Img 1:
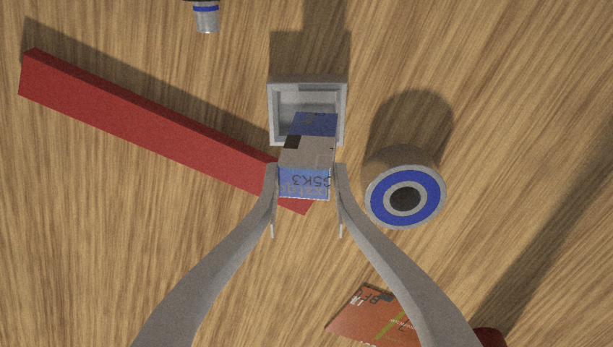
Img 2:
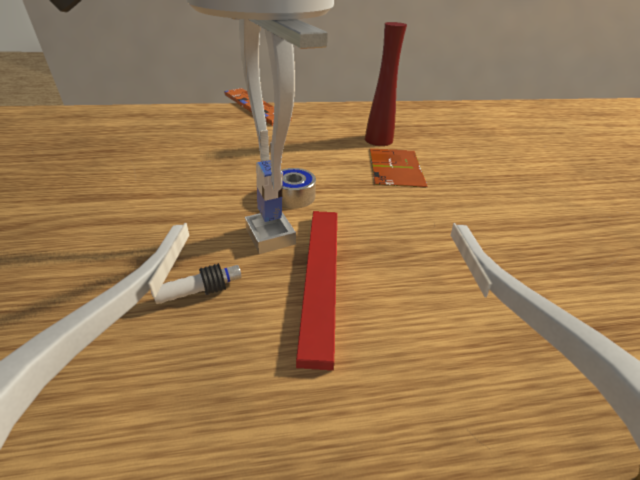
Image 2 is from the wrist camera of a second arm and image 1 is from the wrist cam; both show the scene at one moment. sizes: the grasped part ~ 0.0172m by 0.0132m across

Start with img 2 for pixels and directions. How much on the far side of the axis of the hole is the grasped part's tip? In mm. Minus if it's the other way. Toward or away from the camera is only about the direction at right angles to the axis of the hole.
4.5
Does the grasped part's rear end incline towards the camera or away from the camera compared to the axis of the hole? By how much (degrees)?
7 degrees towards
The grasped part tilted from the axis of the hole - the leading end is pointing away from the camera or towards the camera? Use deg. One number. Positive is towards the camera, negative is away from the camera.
-7
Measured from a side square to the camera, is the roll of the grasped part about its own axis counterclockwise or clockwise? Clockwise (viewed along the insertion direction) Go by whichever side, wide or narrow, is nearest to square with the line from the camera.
Counterclockwise
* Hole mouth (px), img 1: (306, 116)
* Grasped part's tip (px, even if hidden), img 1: (316, 126)
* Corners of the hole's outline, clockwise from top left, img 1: (276, 93), (336, 93), (334, 138), (278, 138)
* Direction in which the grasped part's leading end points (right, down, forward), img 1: [0.12, -0.54, 0.83]
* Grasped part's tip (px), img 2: (269, 213)
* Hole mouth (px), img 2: (269, 224)
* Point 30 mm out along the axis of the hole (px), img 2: (267, 190)
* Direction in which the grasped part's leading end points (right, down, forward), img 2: [-0.09, 0.70, 0.70]
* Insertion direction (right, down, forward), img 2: [-0.04, 0.78, 0.62]
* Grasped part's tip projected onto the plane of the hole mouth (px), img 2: (269, 220)
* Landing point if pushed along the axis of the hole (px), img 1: (316, 119)
